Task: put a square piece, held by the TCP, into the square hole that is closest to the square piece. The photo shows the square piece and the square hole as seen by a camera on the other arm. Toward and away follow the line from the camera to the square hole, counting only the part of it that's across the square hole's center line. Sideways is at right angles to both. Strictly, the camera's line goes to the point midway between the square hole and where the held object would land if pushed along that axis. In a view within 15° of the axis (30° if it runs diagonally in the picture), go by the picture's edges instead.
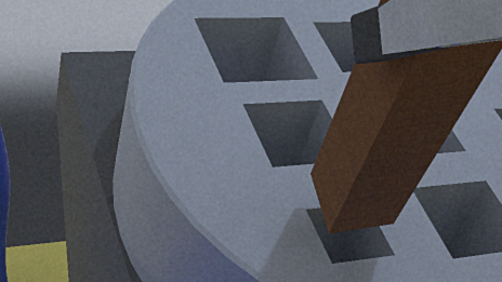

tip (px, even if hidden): [351, 199]
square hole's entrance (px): [350, 232]
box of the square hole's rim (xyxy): [305, 202, 395, 263]
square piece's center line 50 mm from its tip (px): [395, 111]
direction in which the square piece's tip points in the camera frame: [-0.17, 0.49, 0.85]
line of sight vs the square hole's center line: 46°
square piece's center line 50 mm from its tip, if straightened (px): [404, 79]
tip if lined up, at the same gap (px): [361, 207]
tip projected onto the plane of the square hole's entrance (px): [340, 224]
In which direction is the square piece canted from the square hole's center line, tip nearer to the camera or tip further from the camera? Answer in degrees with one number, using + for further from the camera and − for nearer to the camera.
15
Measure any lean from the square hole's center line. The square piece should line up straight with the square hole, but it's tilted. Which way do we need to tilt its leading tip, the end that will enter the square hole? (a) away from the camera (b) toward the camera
b
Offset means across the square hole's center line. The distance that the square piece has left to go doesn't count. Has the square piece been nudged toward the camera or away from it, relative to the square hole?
Away from it
